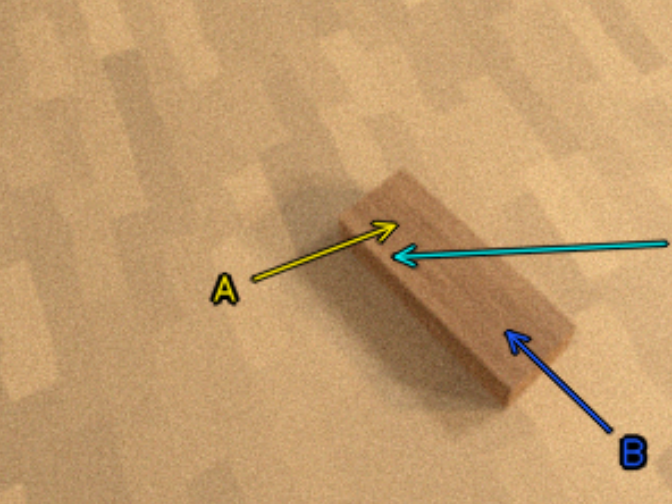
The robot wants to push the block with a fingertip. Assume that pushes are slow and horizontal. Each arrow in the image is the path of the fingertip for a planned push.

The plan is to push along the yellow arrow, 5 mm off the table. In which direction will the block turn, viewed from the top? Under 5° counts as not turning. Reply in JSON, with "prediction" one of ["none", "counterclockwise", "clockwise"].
{"prediction": "clockwise"}
